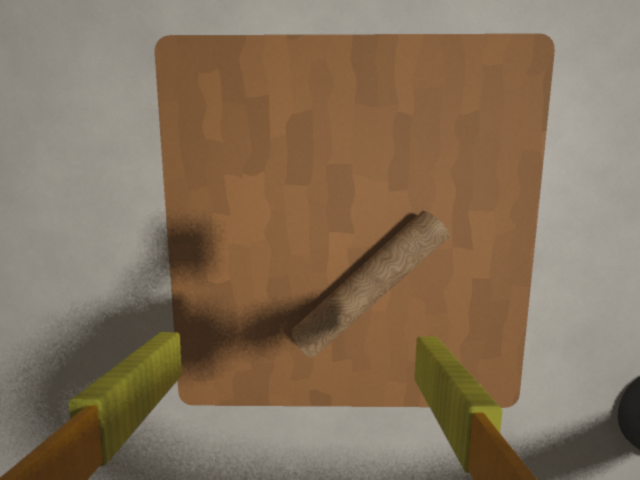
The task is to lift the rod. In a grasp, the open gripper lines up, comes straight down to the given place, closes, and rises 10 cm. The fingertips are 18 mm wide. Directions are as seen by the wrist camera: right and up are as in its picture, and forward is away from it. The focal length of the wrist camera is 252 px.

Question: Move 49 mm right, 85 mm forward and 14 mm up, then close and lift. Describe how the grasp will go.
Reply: It slips out of the fingers as they lift.

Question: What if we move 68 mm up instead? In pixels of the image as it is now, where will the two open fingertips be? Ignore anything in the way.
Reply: (181, 203) and (415, 206)

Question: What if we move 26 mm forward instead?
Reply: (207, 333) and (397, 336)

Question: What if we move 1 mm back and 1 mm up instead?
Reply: (180, 354) and (415, 358)
